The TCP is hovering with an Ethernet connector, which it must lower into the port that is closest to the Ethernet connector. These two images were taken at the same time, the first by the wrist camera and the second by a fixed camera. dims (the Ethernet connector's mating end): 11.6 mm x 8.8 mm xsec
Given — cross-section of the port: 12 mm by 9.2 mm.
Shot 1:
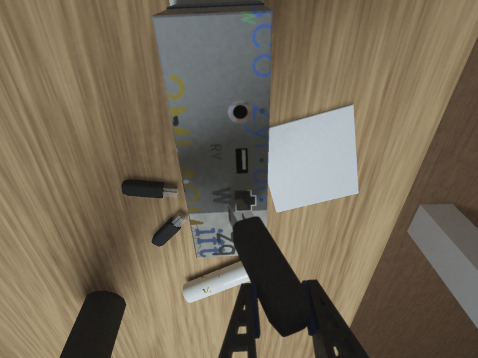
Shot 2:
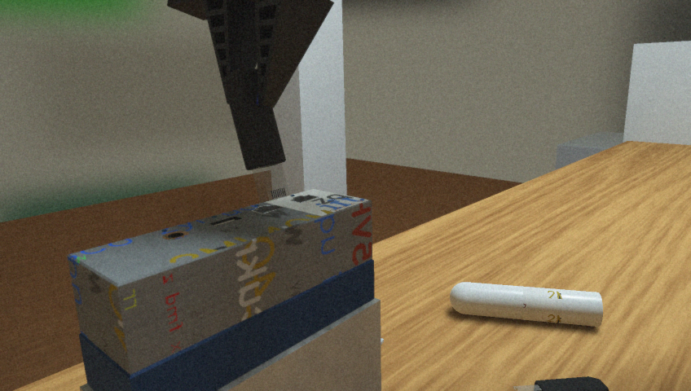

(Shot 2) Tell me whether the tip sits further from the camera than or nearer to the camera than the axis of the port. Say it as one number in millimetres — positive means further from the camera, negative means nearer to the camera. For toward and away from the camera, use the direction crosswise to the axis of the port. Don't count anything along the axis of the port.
-2.8
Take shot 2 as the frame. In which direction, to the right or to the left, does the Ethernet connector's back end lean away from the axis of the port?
Left
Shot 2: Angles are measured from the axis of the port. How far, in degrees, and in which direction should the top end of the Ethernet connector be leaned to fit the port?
11° to the right
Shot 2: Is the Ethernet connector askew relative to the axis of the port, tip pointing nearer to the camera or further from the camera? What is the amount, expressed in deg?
15 degrees nearer
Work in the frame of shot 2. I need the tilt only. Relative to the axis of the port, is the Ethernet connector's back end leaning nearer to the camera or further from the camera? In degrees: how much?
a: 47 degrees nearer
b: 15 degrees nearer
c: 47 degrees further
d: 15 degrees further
d
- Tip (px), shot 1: [234, 209]
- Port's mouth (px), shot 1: [243, 201]
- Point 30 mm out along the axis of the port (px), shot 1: [246, 249]
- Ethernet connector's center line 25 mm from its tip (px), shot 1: [255, 248]
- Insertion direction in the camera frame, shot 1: [-0.03, -0.57, 0.82]
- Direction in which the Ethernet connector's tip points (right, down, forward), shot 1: [-0.34, -0.53, 0.77]
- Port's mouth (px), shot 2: [268, 209]
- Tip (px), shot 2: [275, 199]
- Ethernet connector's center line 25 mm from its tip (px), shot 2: [260, 143]
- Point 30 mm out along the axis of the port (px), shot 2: [264, 141]
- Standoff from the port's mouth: 4.9 mm
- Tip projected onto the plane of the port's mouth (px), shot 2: [275, 210]
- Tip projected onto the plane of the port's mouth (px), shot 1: [234, 202]
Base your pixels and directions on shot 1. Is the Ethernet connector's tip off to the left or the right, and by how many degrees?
The left, 18°
